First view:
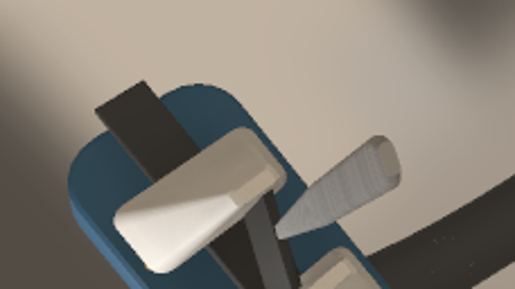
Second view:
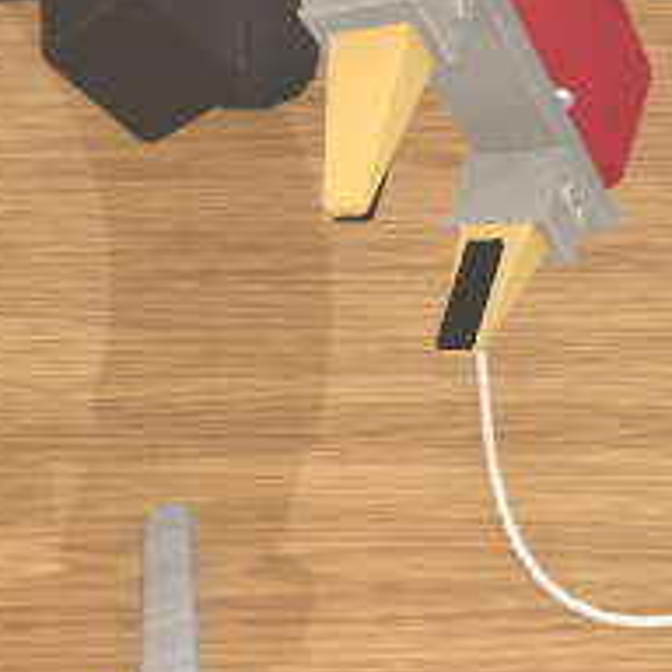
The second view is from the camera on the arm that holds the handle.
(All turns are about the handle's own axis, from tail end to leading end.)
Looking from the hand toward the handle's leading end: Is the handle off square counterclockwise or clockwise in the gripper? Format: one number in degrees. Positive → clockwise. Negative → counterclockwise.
-20
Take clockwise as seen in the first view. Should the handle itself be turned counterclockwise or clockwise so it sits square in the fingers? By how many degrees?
20° counterclockwise
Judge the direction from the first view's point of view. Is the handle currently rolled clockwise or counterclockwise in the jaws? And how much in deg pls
20° clockwise
